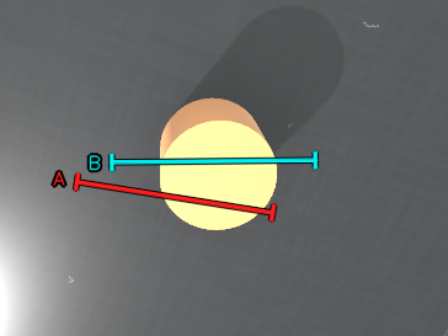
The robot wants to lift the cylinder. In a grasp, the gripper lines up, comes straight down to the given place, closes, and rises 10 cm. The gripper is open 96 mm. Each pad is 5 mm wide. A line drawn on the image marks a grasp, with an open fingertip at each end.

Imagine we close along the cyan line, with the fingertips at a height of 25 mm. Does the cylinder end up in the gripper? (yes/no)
yes
